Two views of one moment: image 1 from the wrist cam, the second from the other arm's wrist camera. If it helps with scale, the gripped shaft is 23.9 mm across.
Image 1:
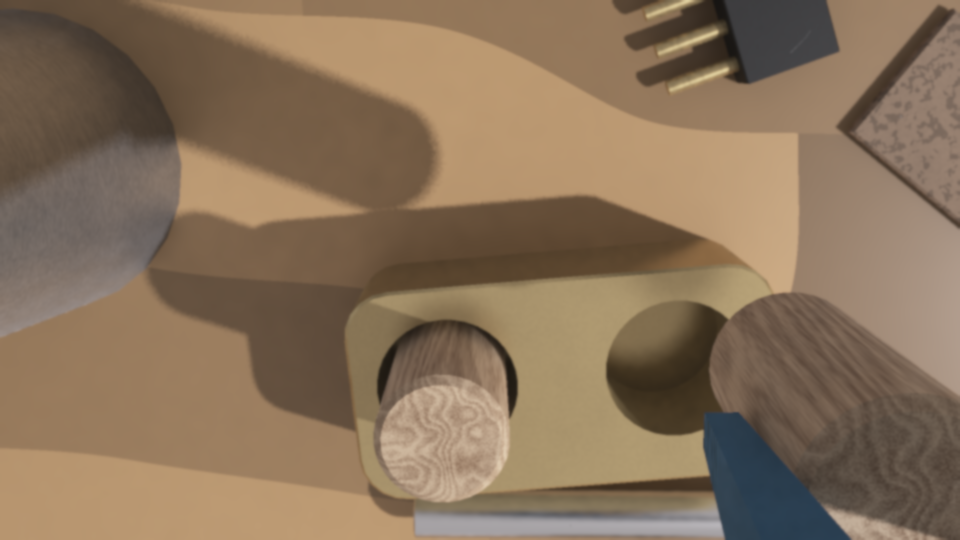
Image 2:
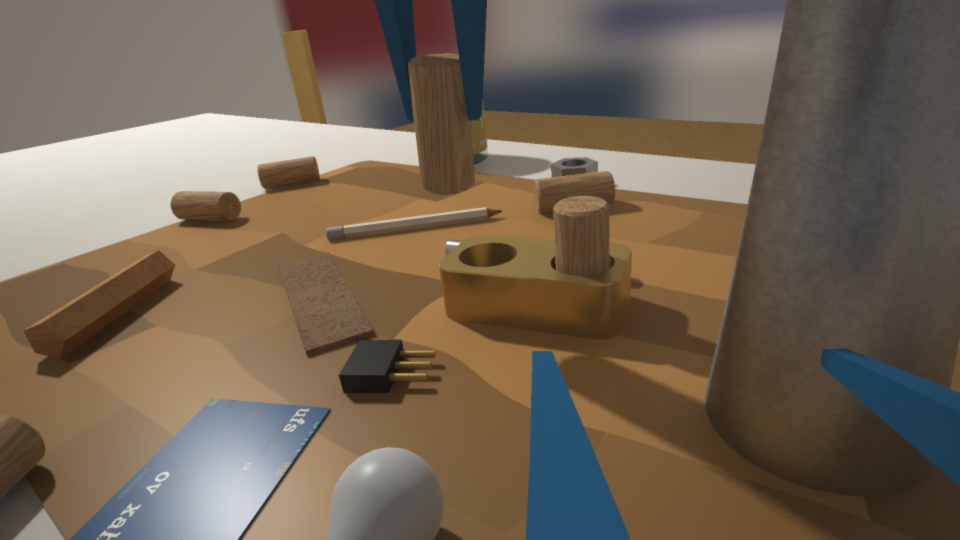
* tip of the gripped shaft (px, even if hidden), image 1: (785, 364)
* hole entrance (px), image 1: (676, 369)
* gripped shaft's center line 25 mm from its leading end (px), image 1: (831, 417)
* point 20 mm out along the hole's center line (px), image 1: (699, 405)
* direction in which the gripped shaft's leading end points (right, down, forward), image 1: [0.08, -0.18, 0.98]
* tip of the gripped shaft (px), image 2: (448, 185)
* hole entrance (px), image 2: (487, 254)
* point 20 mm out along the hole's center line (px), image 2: (483, 215)
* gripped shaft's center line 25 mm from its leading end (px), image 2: (443, 129)
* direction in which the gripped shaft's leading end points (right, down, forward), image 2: [0.05, 0.87, 0.50]
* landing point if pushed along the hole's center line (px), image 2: (458, 264)
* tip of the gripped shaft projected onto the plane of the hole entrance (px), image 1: (723, 302)
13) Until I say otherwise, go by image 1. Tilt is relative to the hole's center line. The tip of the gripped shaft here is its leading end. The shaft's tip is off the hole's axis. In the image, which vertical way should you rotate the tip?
Up
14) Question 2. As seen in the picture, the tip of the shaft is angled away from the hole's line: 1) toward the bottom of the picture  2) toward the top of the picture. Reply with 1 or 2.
1
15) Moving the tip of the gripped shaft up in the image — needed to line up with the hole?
no
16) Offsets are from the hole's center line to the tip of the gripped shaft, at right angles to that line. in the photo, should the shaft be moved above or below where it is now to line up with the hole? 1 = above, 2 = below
2
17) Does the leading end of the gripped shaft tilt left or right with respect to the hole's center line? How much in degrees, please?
4.5° right
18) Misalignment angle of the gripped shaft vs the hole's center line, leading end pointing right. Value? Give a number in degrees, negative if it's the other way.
4.5
